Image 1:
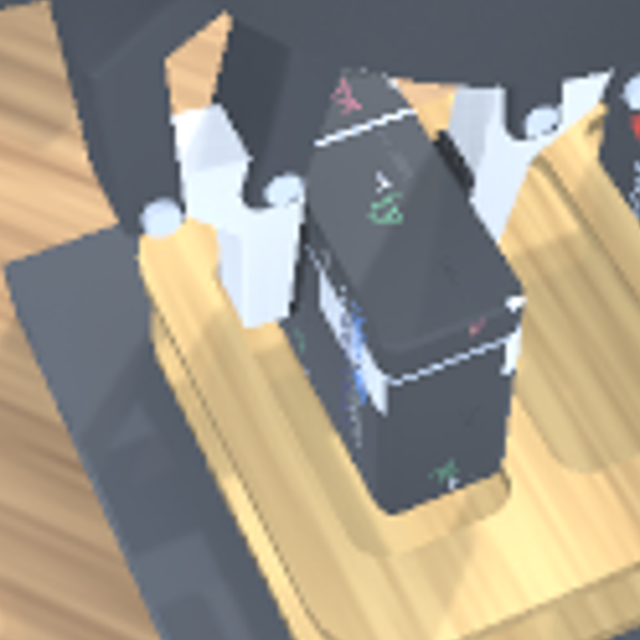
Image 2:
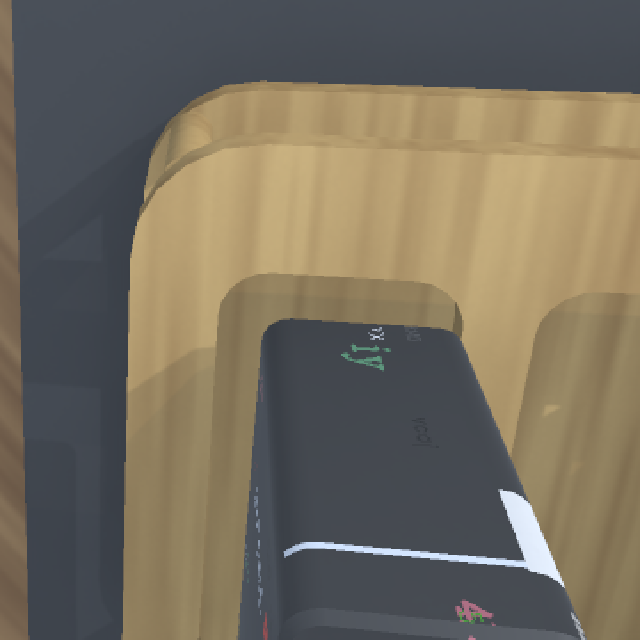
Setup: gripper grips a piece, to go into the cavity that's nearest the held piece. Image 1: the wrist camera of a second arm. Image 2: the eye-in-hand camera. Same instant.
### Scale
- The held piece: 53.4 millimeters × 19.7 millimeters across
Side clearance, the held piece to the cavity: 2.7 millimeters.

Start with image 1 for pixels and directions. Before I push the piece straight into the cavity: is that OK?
Yes. It's lined up and straight, so slide it straight in.
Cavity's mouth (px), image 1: (357, 376)
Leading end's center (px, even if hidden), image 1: (366, 352)
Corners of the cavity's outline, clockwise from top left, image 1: (203, 259), (351, 205), (524, 502), (364, 569)
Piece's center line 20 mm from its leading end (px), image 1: (366, 267)
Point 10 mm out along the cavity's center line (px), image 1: (357, 336)
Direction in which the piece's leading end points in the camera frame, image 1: [0.00, 0.50, 0.86]
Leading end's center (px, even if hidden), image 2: (337, 533)
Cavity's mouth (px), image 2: (317, 507)
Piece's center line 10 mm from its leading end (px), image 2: (346, 600)
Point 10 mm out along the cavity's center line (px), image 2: (325, 569)
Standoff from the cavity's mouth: 4.7 mm
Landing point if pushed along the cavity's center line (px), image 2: (333, 505)
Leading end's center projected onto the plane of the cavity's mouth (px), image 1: (366, 370)
